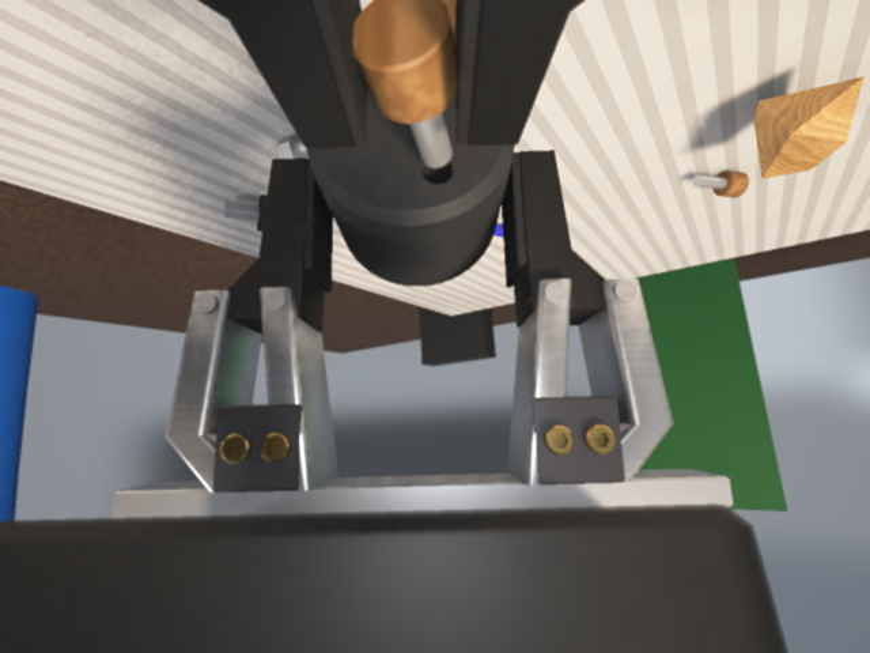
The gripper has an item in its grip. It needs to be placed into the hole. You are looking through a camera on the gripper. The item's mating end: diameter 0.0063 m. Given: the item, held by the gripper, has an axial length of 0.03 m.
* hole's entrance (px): (437, 170)
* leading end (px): (436, 154)
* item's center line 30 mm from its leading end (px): (397, 26)
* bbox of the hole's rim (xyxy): [422, 157, 453, 184]
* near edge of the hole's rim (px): (437, 184)
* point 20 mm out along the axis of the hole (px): (436, 100)
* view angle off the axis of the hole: 34°
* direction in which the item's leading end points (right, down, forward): [0.19, 0.27, 0.94]
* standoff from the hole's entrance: 3 mm
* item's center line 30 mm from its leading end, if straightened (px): (434, 21)
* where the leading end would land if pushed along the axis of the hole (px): (437, 163)
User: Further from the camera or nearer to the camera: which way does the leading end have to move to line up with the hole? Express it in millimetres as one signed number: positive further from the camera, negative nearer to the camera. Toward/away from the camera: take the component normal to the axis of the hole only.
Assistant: -2
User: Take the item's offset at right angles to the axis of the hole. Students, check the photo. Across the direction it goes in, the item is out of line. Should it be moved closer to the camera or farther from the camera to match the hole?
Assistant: Closer
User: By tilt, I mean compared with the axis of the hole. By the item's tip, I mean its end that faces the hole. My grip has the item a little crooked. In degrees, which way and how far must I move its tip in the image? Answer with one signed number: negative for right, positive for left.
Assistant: 10°
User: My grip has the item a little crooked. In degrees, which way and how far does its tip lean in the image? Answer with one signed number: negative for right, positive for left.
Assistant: -10°
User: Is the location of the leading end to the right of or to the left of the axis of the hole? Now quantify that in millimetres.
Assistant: 0 mm
